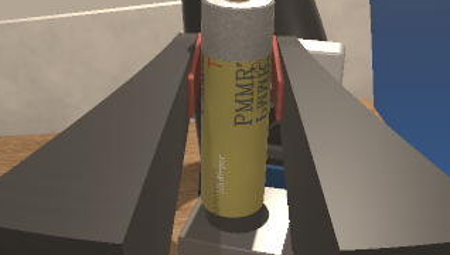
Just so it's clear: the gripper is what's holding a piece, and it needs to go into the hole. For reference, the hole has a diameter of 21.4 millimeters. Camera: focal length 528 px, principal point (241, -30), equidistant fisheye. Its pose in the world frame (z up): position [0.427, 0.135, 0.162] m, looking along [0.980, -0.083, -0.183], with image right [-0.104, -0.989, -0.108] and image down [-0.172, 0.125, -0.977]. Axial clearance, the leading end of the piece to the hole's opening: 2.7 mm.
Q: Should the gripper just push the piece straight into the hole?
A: No. Shift the piece 2 mm to the right and 4 mm toward the viewer. Then guide it straight in.

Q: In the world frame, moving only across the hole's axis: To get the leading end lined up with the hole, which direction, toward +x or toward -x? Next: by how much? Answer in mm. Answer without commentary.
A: -x, 4 mm

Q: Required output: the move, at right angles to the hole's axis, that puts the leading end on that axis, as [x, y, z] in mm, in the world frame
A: [-4.3, -1.1, -0.3]

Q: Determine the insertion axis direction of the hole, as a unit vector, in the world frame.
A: [0.04, 0.14, -0.99]

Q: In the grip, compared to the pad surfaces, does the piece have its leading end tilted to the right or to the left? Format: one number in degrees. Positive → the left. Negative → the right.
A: 0

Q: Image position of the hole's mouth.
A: (236, 213)

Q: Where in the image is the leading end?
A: (232, 199)

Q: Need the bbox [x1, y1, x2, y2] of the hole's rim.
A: [204, 194, 269, 233]

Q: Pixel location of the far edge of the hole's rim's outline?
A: (237, 194)

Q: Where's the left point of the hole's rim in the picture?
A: (204, 211)

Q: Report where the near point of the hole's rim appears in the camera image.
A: (236, 233)

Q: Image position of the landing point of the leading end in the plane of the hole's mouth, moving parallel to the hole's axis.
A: (232, 205)

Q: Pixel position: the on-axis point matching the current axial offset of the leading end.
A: (237, 206)
